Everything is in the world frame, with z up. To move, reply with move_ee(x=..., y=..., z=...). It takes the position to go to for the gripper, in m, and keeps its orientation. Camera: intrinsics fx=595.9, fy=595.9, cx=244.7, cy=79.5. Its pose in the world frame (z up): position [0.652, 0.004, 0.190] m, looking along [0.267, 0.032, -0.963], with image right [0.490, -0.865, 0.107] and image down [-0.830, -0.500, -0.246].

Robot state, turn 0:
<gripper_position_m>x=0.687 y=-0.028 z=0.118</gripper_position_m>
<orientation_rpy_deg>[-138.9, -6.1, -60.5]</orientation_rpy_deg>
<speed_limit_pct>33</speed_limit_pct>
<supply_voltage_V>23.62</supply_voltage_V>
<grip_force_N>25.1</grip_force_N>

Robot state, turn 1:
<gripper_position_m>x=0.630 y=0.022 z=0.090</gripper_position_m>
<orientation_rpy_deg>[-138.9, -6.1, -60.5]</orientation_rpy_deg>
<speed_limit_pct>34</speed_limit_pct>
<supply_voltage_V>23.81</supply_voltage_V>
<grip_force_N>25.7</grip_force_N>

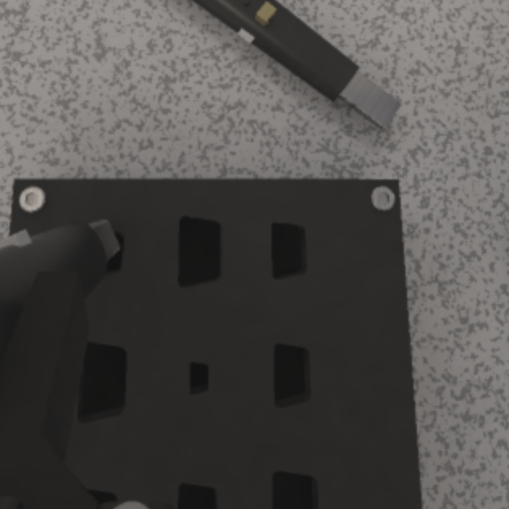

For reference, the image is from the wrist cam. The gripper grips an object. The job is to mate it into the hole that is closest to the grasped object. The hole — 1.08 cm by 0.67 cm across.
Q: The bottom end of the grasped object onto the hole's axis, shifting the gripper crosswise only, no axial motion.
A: move_ee(x=0.628, y=0.019, z=0.090)
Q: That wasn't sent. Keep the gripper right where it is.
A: move_ee(x=0.630, y=0.022, z=0.090)
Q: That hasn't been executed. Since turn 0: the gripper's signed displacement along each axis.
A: x=-0.057 y=0.050 z=-0.028
